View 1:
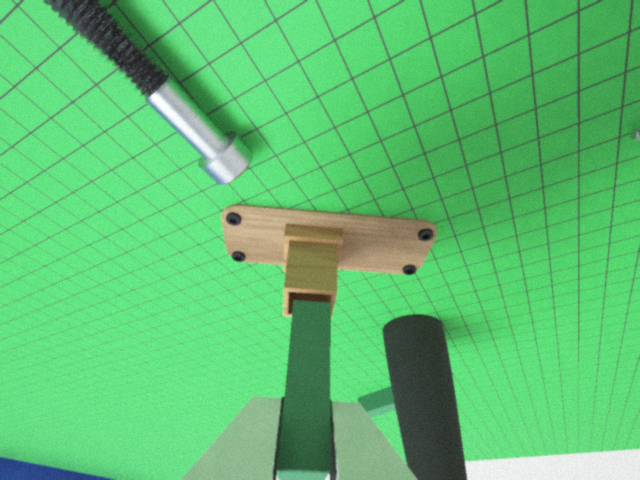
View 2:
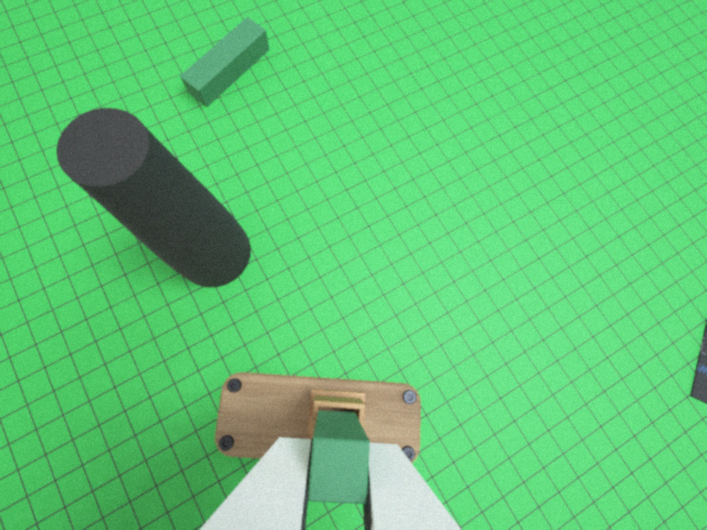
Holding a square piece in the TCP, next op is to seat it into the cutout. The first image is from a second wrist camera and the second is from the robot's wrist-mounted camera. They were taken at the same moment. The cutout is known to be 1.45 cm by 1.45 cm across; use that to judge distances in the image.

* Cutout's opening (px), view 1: (308, 305)
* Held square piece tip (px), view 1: (310, 310)
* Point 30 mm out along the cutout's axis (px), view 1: (304, 392)
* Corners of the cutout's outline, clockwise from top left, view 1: (288, 292), (331, 295), (327, 317), (288, 314)
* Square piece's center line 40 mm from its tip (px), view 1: (304, 439)
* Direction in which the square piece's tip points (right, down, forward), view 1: [0.03, -0.73, 0.68]
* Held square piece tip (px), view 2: (335, 431)
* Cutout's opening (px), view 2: (337, 430)
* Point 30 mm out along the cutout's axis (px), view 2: (340, 449)
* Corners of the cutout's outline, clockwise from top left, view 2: (318, 406), (359, 409), (356, 453), (314, 451)
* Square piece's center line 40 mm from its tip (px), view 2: (338, 461)
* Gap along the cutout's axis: 2 mm
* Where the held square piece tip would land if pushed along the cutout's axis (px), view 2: (335, 429)
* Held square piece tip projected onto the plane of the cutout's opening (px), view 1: (311, 305)
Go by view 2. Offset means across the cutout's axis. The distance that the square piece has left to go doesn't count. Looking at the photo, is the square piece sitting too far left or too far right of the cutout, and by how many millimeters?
Too far left, 1 mm
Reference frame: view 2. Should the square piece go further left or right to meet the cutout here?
right
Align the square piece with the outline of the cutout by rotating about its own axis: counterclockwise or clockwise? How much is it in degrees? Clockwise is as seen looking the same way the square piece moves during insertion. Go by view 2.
0°
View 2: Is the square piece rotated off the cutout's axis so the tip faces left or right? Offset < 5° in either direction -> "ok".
ok
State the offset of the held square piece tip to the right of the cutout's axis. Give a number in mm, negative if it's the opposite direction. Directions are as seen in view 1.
+1
